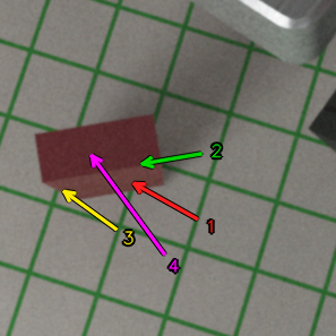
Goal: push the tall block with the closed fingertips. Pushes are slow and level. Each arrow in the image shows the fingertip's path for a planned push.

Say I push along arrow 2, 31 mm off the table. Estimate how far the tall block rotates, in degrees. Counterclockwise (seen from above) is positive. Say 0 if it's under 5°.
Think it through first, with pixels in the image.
The push goes from (200, 153) to (142, 163).
In the image, it goes mostly left.
The center of mass is at (109, 163). Projected to the push's height, it's at (113, 169).
The push's line passes through the center of mass.
Pushing left, through the center of mass, slides it with almost no turn.
Answer: 0
